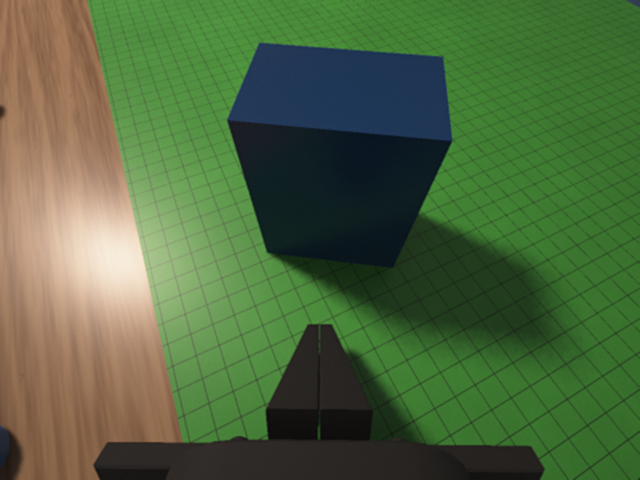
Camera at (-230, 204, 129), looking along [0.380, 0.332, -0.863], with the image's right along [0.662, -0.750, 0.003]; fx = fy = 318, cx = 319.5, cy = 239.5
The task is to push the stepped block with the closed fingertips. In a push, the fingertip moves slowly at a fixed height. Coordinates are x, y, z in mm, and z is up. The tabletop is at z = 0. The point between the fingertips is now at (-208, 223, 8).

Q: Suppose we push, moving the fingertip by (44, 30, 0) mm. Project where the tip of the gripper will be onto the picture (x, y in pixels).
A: (333, 220)

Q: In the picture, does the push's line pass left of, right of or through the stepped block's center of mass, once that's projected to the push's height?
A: Through it

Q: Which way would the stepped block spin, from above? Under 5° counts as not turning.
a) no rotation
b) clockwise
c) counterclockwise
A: a
